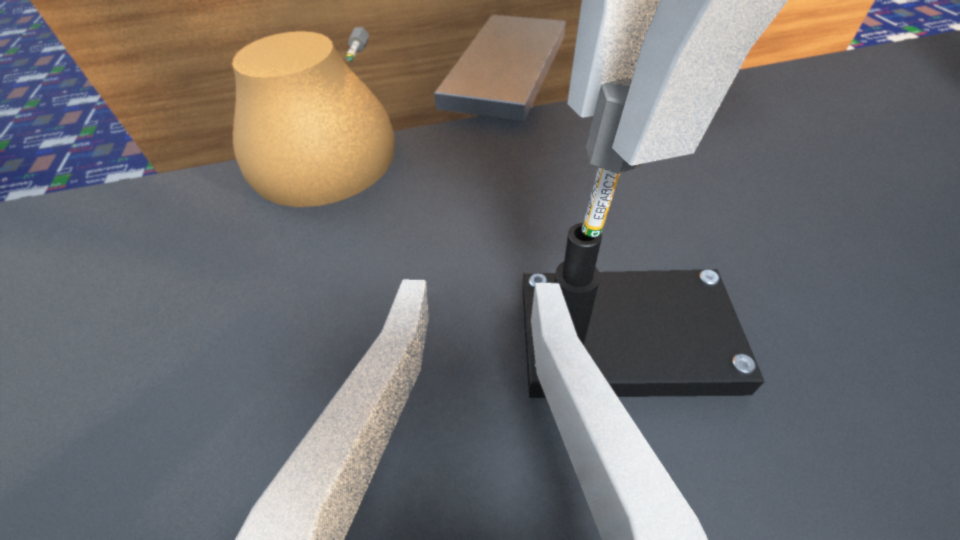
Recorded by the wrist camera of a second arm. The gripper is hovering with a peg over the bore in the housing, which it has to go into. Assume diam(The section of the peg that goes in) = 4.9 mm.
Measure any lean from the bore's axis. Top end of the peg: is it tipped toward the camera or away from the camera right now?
away
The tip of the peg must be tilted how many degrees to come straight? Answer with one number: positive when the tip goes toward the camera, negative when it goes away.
-5°
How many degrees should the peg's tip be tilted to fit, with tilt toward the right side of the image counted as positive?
4°
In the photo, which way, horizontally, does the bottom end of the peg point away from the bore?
Left
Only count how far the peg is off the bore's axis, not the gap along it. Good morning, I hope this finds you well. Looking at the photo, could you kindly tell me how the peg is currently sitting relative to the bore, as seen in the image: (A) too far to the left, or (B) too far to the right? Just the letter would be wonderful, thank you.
B
